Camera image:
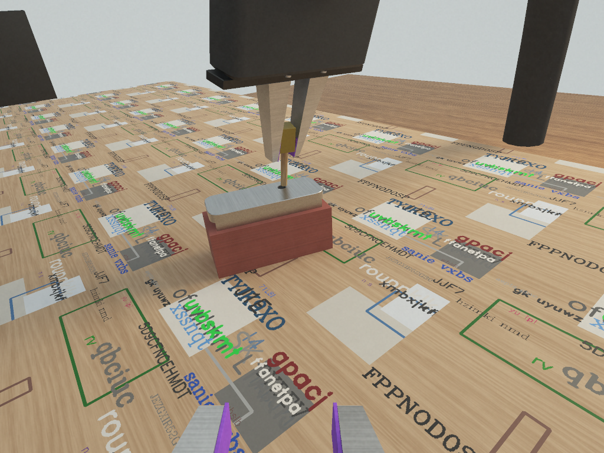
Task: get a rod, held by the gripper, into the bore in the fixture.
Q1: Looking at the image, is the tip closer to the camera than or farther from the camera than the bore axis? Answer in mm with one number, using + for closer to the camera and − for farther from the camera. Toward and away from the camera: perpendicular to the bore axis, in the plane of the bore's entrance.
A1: -2.6

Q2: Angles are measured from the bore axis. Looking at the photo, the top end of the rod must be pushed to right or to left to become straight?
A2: left

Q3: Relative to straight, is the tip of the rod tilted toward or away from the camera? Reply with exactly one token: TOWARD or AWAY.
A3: AWAY
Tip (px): [283, 185]
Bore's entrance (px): [281, 187]
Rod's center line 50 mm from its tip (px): [284, 131]
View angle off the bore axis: 67 degrees
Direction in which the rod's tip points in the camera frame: [-0.04, 0.79, 0.61]
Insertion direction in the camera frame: [0.07, 0.87, 0.49]
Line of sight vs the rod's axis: 58 degrees

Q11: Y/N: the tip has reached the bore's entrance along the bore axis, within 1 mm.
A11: Yes
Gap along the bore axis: 0.6 mm
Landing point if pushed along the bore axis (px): [283, 185]
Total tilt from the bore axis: 10 degrees
